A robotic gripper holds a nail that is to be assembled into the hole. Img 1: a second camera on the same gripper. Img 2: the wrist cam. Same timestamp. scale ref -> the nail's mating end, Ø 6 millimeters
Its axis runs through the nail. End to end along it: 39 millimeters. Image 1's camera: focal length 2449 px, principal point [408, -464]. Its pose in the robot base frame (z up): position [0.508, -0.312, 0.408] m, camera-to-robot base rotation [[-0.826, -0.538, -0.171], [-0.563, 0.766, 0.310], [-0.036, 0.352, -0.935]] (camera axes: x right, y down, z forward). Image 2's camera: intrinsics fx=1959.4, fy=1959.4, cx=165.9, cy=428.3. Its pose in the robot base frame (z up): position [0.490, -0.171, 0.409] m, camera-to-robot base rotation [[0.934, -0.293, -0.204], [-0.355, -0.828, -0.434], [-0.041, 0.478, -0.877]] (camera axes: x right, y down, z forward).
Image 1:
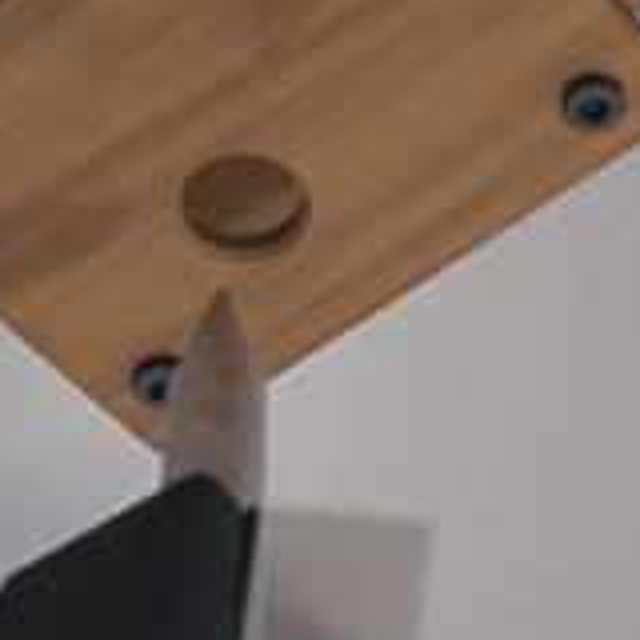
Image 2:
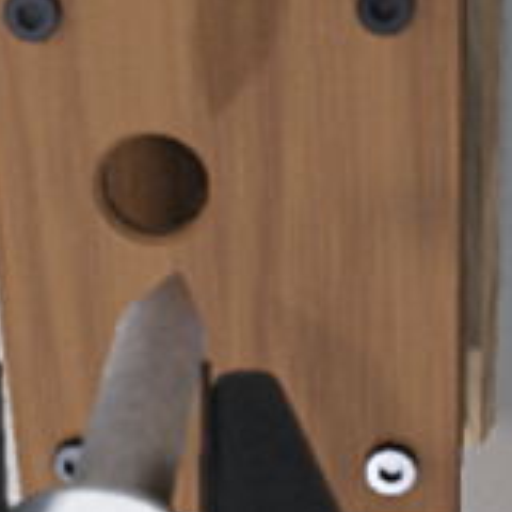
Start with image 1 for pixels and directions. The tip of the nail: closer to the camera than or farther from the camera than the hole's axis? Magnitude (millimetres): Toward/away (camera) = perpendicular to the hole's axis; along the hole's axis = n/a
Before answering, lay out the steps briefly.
Image 1: tip at [221, 292], hole at [241, 208]
Image 2: tip at [177, 276], hole at [154, 188]
Let g be the gap along the axis, d the offset away from image 1's camera, and s the offset to the right in image 1
s ≈ -1.0 mm
In image 1 it looks 5.1 mm out along the axis: 0.66 g + 0.76 d = 5.1
In image 2 it looks 3.9 mm across the axis (right is positive): -0.95 d - 0.3 s = 3.9
Solving: g = 12.1 mm, d = -3.8 mm
=> closer, 3.8 mm

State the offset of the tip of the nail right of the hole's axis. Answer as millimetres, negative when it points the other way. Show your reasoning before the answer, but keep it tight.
Tip at [221, 292], hole at [241, 208]
Gap along the axis ≈ 12.1 mm
Pushed straight in, it lands at [228, 164]
Its miss has a component of 15.0 px left
Scale that way ≈ 14.91 px/mm
Offset = 15.0 / 14.91 = 1.0 mm
=> -1.0
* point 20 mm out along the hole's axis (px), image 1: [232, 434]
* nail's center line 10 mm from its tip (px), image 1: [216, 408]
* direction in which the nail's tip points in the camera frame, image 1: [-0.04, -0.39, 0.92]
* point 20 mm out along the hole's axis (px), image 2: [107, 300]
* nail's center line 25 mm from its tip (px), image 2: [129, 461]
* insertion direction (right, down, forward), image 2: [0.15, -0.48, 0.86]
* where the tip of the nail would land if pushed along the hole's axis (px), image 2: [200, 210]

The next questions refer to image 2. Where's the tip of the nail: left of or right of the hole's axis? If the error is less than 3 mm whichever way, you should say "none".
right

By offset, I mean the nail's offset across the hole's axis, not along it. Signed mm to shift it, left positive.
3.9 mm
